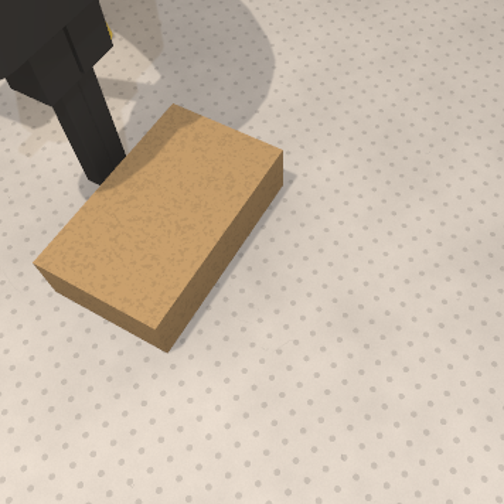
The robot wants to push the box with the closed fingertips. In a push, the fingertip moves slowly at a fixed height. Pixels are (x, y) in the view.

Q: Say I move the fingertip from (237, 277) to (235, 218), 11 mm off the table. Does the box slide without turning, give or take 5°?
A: No
